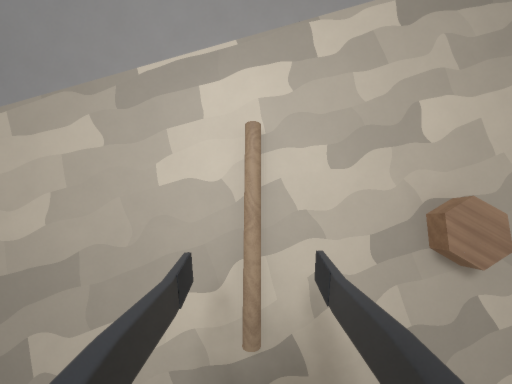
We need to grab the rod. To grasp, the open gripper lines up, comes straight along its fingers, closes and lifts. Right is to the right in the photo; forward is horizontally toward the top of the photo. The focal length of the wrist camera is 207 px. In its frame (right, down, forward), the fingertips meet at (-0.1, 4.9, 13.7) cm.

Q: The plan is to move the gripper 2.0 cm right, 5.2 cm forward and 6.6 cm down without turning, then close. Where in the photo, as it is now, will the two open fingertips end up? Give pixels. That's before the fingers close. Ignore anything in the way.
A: (234, 199) and (314, 198)

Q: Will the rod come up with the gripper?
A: Yes

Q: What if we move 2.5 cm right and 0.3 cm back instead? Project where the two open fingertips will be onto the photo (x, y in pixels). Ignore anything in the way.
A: (230, 272) and (352, 270)

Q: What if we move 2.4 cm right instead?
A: (228, 266) and (350, 265)

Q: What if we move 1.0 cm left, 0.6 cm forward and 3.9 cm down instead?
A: (194, 249) and (290, 248)

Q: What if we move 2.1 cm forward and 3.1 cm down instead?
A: (204, 231) and (303, 230)
